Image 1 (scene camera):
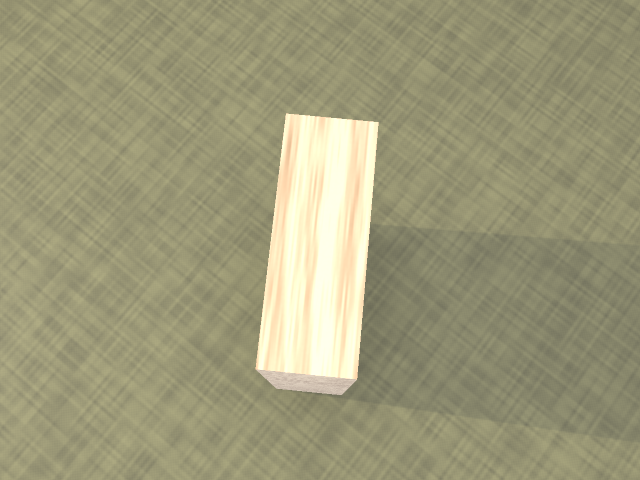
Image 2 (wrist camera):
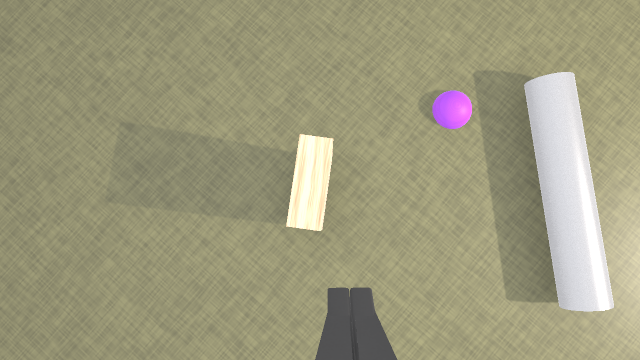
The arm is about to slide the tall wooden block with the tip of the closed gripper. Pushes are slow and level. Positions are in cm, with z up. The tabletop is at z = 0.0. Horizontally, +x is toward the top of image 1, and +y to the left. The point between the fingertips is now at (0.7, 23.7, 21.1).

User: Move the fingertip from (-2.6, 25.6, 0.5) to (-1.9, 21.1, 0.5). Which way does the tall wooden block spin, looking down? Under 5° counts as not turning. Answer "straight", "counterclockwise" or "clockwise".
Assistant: clockwise
